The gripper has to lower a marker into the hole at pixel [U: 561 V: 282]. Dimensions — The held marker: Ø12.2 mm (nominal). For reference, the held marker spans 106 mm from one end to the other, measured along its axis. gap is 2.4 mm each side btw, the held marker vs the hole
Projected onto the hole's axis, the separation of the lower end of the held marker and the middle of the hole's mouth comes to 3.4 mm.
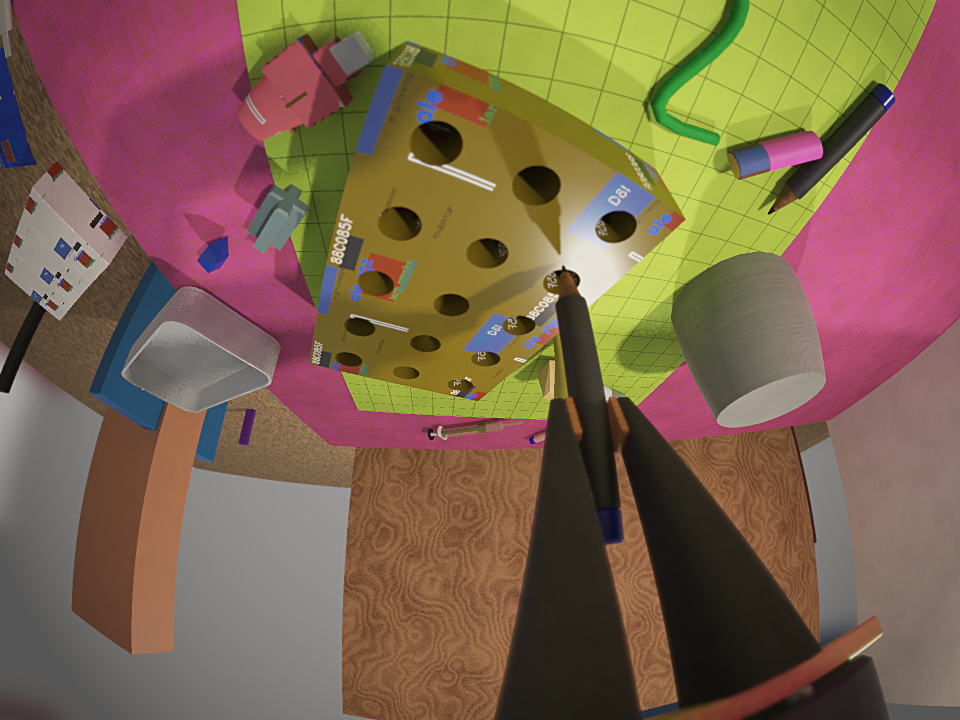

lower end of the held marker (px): [563, 266]
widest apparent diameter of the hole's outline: 38 px
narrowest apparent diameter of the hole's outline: 25 px
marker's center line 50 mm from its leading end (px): [583, 374]
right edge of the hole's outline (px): [580, 279]
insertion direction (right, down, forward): [0.00, -0.86, 0.51]
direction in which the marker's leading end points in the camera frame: [-0.01, -0.86, 0.51]
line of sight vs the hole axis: 49 degrees
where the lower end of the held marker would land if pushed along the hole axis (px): [562, 260]
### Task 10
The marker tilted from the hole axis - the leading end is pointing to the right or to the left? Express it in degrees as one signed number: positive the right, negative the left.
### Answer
-1
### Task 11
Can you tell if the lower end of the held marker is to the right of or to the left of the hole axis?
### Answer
right
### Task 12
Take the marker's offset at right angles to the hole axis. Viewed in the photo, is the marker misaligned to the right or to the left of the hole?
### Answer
Right
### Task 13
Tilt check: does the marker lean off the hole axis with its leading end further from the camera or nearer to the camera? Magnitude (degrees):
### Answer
0 degrees
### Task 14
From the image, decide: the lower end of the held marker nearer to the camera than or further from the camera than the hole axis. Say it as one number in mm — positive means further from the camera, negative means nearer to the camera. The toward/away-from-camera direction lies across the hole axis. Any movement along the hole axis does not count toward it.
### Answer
-13.8
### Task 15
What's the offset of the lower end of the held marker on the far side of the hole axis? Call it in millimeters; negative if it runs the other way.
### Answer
-13.8
